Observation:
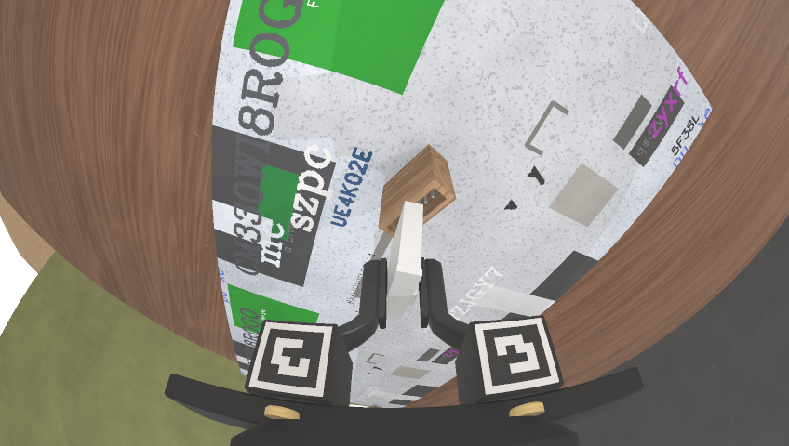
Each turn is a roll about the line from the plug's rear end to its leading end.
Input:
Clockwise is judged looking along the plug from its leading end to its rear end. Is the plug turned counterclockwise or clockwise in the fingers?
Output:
Counterclockwise

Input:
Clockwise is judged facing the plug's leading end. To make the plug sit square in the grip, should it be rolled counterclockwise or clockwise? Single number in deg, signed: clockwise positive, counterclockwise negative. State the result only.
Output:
13.4
